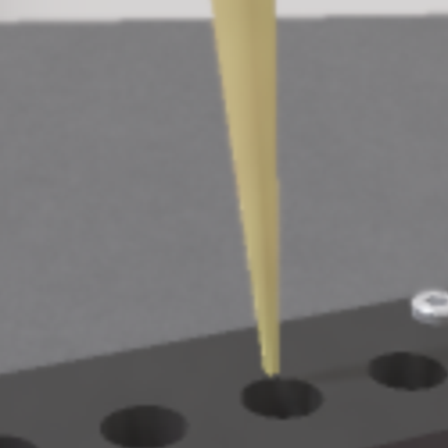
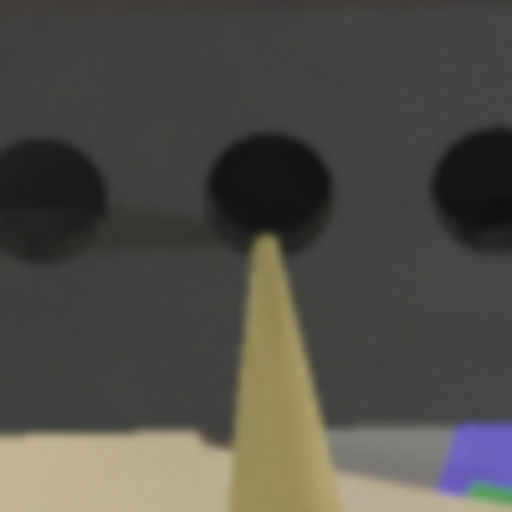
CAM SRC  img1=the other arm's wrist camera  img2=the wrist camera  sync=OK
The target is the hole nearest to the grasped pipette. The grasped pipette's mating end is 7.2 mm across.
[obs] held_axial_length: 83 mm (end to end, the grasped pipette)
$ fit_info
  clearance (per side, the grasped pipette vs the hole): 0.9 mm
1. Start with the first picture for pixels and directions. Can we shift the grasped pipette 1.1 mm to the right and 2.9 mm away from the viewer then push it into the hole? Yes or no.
No. That move goes the wrong way. Tilt the grasped pipette's back end 5 degrees to the right and 6 degrees toward the viewer, pivoting on its tip. Move the grasped pipette 1.1 mm to the right and 2.9 mm toward the viewer. Then push it straight in.

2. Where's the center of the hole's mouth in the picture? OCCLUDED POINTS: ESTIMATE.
(281, 397)

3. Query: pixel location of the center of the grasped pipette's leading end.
(271, 371)

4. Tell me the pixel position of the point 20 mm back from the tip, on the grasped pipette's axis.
(257, 188)

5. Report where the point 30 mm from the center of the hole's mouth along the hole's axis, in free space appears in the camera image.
(289, 120)

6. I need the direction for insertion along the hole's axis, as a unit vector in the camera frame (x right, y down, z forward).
[-0.05, 0.83, 0.55]

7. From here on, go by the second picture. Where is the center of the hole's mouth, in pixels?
(269, 196)

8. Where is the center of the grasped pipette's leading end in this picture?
(265, 246)

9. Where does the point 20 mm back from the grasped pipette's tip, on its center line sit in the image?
(274, 367)

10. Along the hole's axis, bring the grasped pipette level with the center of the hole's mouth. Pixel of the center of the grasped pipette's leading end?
(266, 240)

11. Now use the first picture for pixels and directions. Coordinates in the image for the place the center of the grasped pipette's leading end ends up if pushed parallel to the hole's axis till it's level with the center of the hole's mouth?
(271, 384)

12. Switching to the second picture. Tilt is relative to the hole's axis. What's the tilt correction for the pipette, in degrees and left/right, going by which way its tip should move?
2° right

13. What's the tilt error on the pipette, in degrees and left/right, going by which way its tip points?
2° left

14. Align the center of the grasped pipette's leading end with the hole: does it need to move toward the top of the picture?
Yes

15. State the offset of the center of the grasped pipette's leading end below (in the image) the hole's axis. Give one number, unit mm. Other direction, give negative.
3.1
